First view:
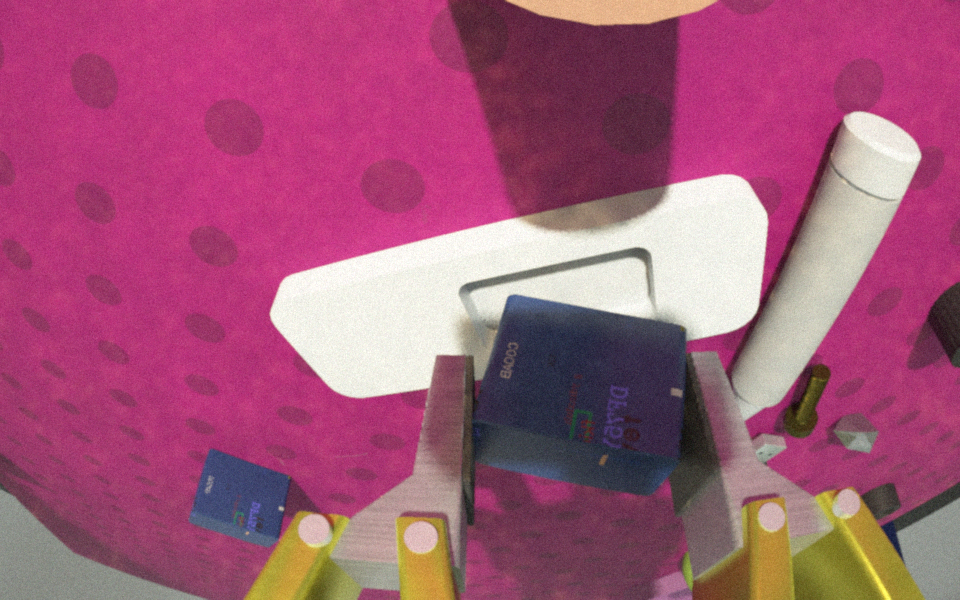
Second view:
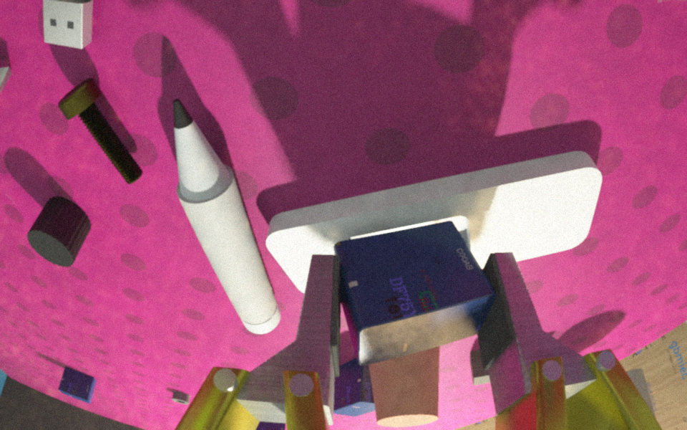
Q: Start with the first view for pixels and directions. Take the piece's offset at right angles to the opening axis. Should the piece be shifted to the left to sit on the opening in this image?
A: Yes

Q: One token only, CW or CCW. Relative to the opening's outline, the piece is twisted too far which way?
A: CW

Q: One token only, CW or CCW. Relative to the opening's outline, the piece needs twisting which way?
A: CCW

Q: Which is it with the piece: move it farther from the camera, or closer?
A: Move it closer to the camera, 5.7 mm.

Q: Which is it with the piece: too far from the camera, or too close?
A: Too far from the camera, 5.7 mm.

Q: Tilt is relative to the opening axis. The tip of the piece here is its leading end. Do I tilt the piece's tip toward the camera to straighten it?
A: No.

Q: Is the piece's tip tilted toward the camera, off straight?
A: Yes.

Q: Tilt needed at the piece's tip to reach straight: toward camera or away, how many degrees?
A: Away, 2°

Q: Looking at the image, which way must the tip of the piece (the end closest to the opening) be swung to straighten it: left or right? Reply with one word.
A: left

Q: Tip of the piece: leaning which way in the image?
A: Right
